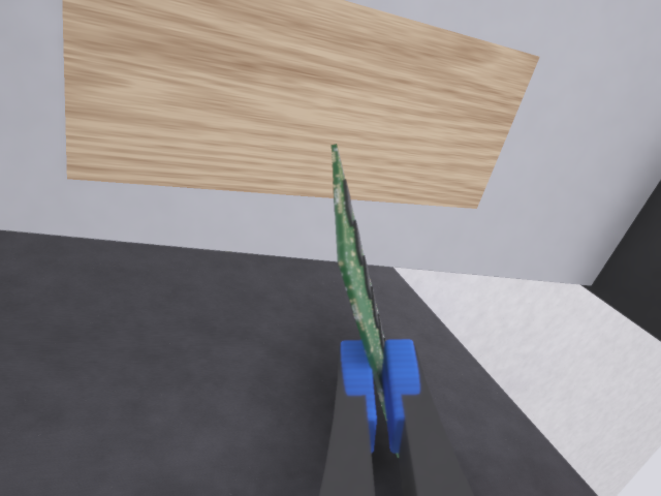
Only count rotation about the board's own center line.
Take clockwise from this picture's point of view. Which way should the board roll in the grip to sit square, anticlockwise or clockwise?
Clockwise
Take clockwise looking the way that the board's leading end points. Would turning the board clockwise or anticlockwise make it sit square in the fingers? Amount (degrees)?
12° clockwise
